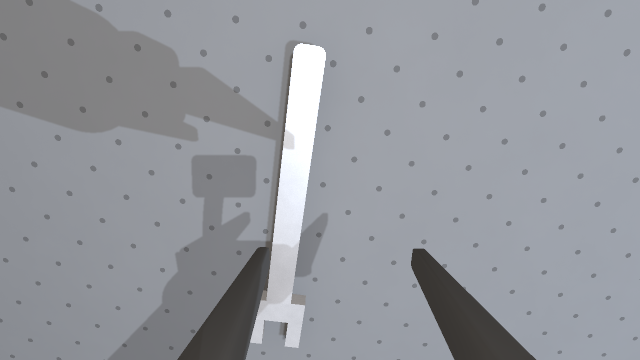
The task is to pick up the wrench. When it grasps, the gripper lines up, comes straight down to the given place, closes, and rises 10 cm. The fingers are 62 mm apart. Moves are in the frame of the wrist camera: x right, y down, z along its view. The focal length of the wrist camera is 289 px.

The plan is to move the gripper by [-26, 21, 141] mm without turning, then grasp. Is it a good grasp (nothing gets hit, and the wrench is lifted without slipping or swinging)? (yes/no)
yes
